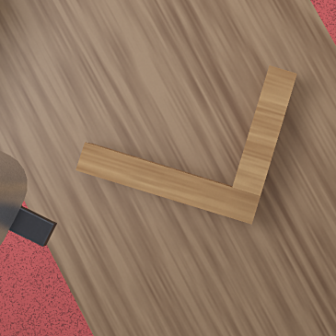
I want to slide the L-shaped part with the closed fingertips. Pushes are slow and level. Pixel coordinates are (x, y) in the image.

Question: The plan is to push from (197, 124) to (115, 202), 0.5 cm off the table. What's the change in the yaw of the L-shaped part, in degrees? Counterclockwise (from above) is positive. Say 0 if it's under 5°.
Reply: 19
